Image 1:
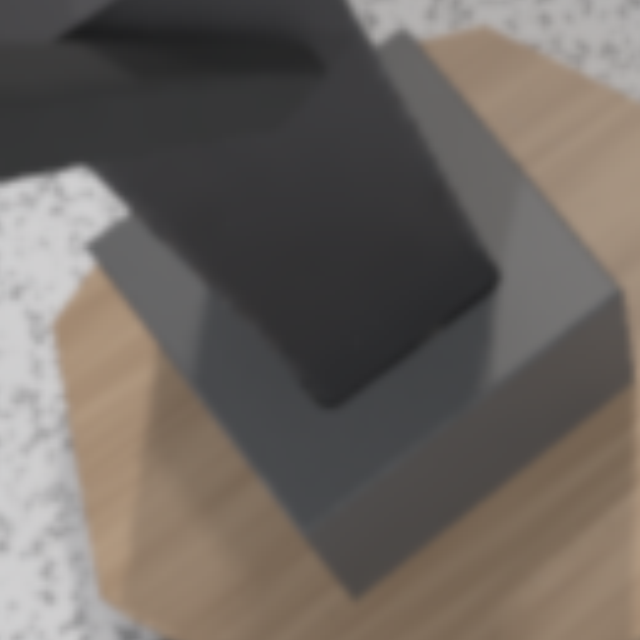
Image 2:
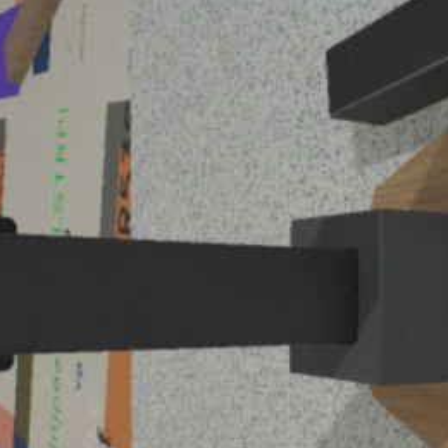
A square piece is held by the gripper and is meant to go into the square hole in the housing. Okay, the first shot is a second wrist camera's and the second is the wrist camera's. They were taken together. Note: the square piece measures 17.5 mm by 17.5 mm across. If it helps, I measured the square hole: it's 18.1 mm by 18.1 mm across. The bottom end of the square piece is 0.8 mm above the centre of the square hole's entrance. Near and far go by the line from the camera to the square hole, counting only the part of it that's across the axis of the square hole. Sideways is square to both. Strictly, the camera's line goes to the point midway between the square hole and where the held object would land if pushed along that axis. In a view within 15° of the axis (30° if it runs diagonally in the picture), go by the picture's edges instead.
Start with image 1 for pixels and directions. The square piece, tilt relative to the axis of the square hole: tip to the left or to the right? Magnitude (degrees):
4° right
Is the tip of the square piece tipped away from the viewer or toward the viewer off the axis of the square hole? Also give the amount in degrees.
1° away
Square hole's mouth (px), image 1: (355, 266)
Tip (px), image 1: (355, 264)
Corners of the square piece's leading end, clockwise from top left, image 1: (205, 253), (381, 124), (503, 274), (327, 411)
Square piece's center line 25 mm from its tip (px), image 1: (287, 173)
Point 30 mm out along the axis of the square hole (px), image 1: (297, 140)
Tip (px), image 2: (327, 296)
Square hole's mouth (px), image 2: (331, 296)
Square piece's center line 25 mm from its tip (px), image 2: (213, 295)
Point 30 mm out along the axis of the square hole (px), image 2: (187, 295)
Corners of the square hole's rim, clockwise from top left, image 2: (306, 251), (358, 247), (357, 345), (305, 341)
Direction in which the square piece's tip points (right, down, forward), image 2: [0.78, 0.02, 0.62]
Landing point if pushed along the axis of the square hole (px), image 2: (331, 296)
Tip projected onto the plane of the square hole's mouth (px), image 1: (356, 266)
